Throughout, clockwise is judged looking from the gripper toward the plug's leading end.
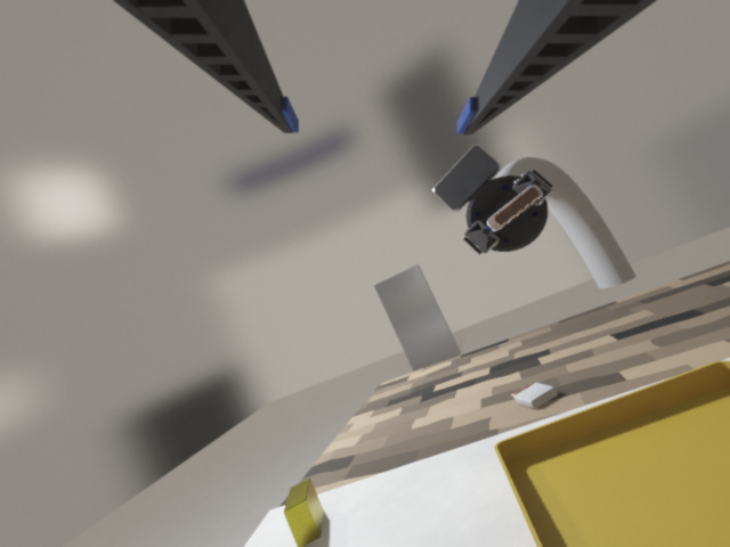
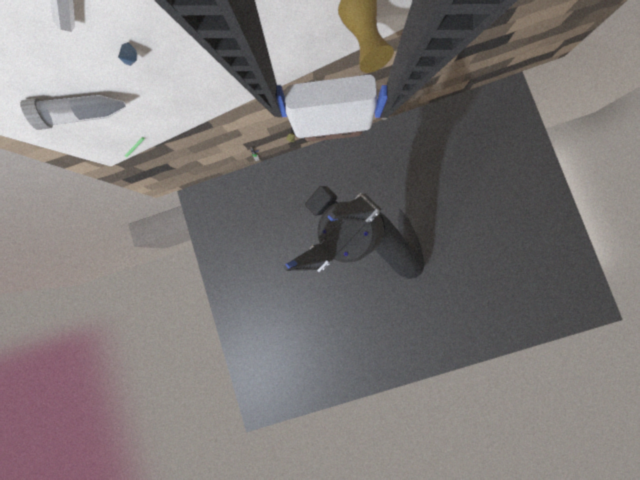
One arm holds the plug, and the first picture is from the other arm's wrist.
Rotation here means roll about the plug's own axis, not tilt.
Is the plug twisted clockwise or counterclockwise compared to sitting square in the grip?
Counterclockwise
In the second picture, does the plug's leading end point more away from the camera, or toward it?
Away
